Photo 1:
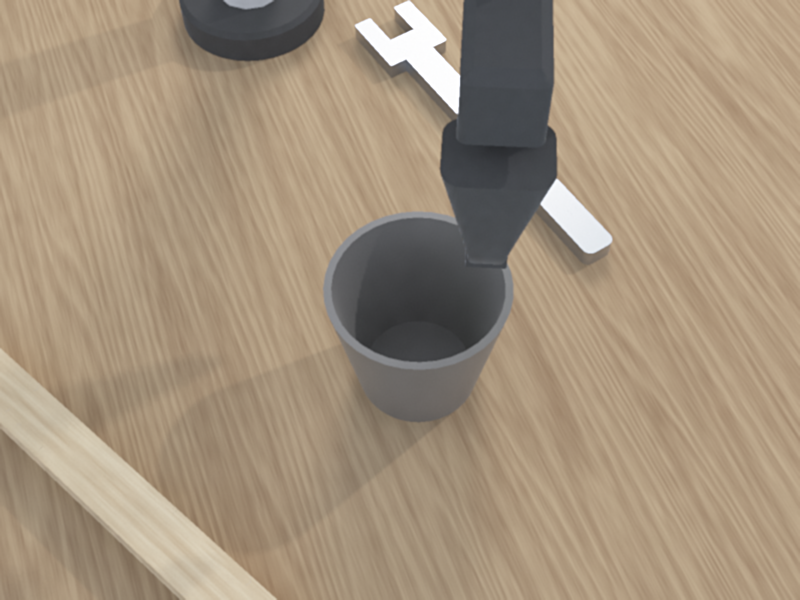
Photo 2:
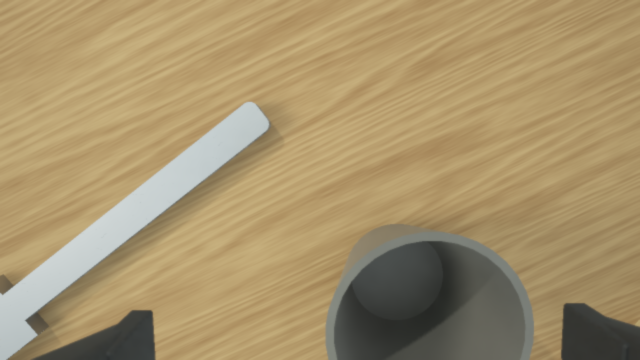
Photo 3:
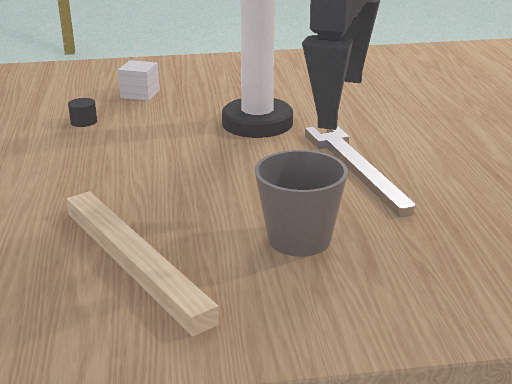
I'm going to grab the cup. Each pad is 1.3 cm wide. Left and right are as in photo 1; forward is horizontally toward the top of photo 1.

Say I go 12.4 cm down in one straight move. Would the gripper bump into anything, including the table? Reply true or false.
true
